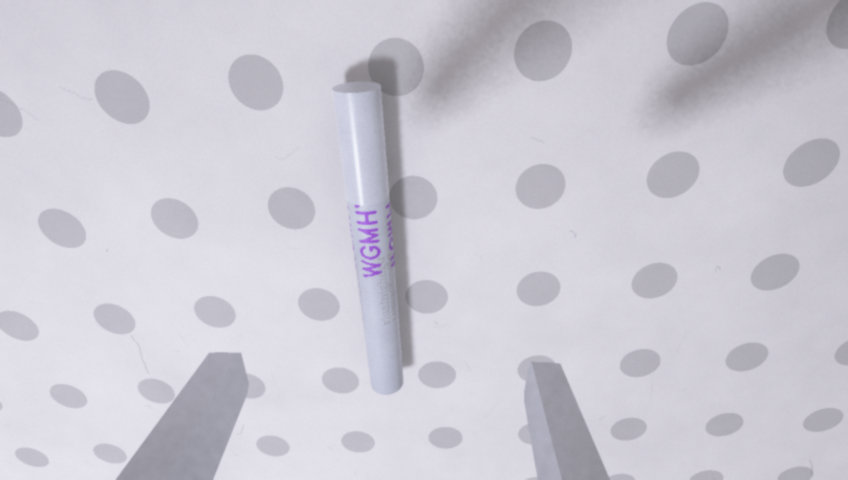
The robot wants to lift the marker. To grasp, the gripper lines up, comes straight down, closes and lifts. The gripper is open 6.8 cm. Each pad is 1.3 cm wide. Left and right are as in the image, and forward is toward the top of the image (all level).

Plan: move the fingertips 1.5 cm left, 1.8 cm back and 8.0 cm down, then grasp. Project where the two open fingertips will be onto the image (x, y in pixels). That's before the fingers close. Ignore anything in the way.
(286, 252) and (453, 257)

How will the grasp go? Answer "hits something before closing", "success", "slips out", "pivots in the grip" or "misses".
success

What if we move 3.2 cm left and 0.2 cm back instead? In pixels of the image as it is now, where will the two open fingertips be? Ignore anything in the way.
(118, 371) and (394, 380)

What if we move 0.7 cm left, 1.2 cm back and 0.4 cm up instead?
(218, 416) and (493, 425)

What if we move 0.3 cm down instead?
(247, 359) and (522, 368)

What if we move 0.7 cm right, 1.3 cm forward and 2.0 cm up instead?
(232, 401) and (589, 413)

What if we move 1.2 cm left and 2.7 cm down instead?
(236, 297) and (469, 304)

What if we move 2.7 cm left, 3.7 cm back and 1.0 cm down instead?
(193, 429) and (418, 436)
